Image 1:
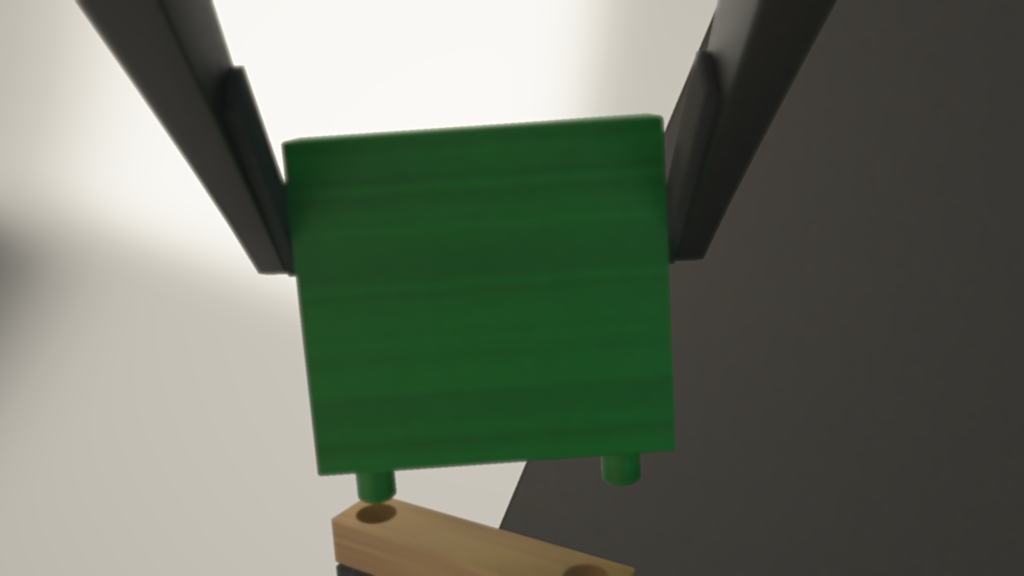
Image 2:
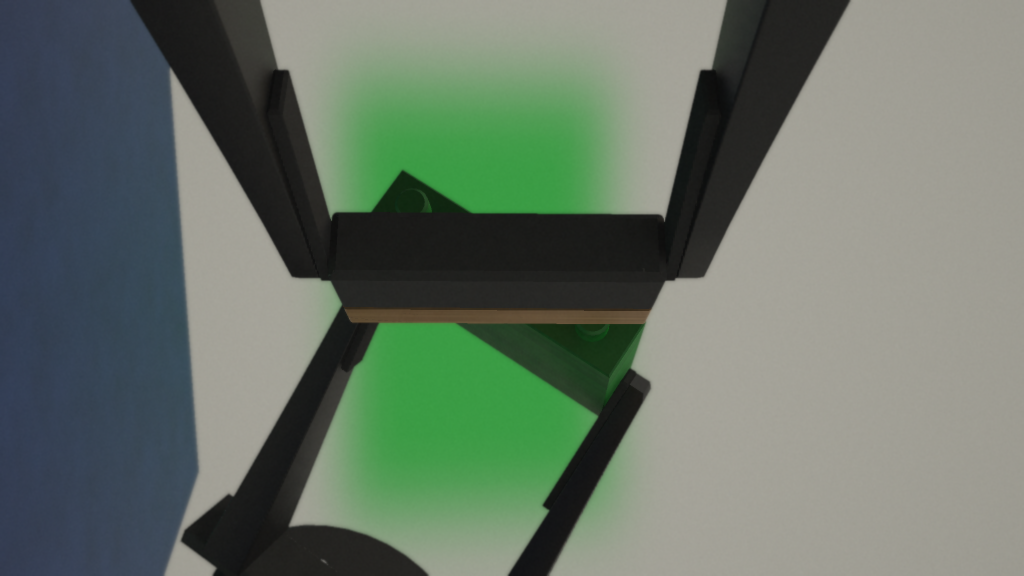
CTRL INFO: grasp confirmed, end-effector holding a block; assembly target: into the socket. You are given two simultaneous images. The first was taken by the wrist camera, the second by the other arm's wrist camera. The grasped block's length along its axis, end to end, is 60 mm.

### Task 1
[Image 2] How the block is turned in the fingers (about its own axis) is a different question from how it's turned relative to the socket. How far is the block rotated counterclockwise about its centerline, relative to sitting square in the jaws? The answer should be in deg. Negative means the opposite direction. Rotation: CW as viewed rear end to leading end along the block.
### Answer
0
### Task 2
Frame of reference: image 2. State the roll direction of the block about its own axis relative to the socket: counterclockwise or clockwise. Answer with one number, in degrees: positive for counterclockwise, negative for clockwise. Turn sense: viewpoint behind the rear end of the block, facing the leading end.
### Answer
34
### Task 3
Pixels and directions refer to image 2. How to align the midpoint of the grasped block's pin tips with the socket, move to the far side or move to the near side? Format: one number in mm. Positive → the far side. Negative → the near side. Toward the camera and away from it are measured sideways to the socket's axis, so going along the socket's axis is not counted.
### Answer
-8.5
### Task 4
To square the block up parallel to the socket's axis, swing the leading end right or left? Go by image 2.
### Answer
Right
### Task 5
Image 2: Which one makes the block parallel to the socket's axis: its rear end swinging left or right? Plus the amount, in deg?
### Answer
Left, 4°
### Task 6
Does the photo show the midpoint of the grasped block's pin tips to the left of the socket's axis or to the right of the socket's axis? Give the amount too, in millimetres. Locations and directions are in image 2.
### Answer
Right, 0.3 mm
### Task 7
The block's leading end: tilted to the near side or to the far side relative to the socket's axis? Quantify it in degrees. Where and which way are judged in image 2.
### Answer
Near side, 3°
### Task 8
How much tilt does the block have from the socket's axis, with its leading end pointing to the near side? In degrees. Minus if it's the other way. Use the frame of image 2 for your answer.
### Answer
3
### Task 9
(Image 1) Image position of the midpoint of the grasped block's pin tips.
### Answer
[499, 488]
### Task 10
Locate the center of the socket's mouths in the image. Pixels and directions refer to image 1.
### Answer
[474, 543]
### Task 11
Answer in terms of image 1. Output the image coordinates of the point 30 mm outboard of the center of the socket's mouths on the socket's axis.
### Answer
[463, 368]
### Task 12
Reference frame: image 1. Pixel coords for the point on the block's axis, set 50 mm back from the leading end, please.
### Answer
[477, 189]
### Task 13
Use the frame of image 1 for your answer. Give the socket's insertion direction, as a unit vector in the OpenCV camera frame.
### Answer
[0.04, 0.96, 0.27]
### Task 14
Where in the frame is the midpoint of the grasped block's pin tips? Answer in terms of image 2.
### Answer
[499, 258]
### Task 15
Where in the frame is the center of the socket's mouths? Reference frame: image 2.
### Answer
[498, 292]
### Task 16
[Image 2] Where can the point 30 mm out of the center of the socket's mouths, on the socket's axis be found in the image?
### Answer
[498, 338]
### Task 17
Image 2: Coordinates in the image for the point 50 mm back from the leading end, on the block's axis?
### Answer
[513, 322]
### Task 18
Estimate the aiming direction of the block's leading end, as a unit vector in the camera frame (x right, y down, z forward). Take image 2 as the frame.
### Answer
[-0.05, -0.27, -0.96]
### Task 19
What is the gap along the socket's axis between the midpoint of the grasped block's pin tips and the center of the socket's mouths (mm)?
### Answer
5.7 mm
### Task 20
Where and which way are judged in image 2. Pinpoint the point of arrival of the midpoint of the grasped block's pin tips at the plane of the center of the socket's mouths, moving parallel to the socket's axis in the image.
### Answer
[499, 247]
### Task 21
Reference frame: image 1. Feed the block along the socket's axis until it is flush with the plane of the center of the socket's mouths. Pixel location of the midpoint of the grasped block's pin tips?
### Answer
[501, 519]
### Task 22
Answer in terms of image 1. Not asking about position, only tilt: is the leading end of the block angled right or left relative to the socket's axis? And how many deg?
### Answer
Right, 1°
